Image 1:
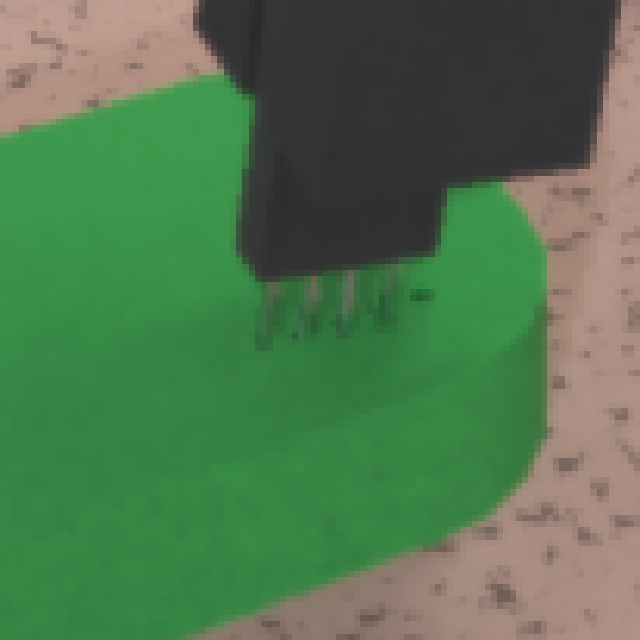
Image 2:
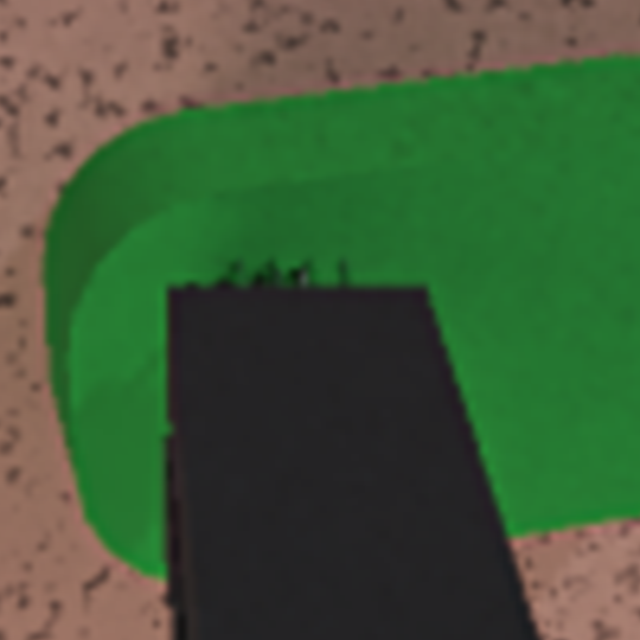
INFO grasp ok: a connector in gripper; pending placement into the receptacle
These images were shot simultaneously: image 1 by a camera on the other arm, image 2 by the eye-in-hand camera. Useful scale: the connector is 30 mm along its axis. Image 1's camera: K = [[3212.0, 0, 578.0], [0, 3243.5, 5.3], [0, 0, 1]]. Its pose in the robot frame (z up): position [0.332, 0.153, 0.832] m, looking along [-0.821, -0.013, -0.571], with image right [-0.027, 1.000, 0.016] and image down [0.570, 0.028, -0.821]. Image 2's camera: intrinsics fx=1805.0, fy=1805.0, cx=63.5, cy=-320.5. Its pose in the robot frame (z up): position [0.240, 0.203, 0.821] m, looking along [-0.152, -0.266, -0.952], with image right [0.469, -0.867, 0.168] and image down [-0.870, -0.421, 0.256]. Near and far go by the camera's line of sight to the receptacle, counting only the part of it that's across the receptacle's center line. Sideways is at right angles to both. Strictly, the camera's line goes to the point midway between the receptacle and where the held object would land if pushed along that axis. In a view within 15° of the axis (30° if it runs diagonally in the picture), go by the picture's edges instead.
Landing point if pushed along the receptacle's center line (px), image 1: (324, 347)
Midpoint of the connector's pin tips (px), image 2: (289, 265)
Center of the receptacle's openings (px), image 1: (363, 312)
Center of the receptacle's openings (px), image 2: (242, 285)
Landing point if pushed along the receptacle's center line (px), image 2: (286, 258)
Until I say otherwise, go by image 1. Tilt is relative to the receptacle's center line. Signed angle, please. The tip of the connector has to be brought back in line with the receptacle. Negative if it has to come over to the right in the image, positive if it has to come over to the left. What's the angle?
-8.7°
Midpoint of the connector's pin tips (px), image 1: (324, 336)
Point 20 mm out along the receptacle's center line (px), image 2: (326, 471)
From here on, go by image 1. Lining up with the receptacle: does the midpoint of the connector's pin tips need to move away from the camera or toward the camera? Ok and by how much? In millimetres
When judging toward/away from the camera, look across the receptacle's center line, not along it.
Away, 2.9 mm
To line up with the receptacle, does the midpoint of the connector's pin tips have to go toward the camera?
No
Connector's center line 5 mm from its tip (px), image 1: (334, 264)
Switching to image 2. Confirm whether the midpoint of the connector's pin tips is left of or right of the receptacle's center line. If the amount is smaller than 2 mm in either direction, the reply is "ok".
Right
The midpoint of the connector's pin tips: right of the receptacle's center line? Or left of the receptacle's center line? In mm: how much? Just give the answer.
Right, 3.7 mm
